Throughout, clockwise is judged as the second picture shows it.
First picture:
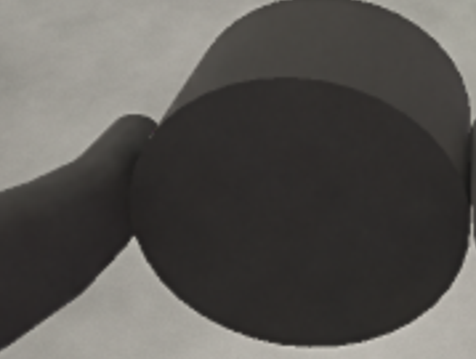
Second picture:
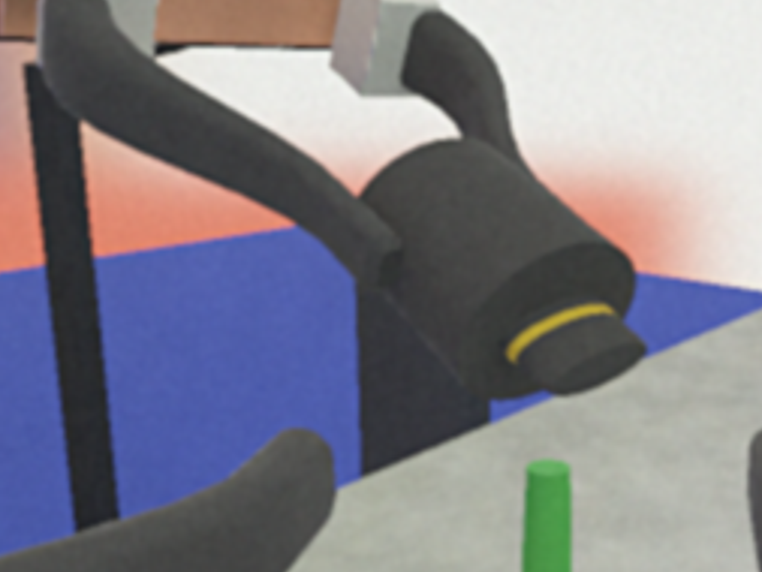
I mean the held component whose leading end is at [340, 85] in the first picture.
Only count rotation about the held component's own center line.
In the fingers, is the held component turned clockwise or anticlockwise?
Anticlockwise
